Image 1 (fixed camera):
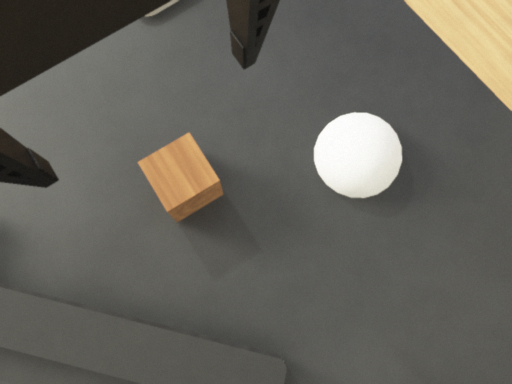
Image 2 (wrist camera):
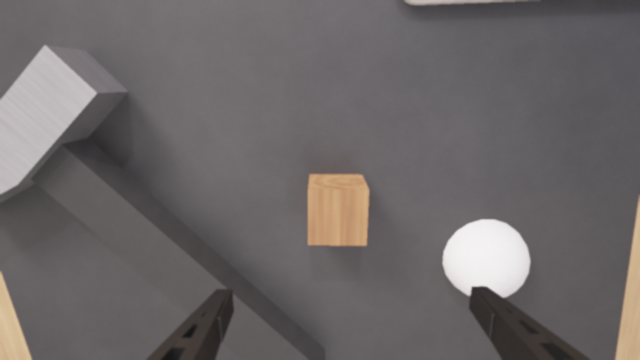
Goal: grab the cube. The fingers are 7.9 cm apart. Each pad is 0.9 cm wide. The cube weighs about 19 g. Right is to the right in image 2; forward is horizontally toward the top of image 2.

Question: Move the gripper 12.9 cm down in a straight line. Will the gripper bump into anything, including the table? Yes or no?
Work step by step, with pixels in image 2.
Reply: Path of the gripper's tip: (351, 298) to (334, 189)
Height above the table: 10.6 cm to -2.3 cm
After 10.7 cm, a finger hits the table at (401, 192).
Answer: Yes
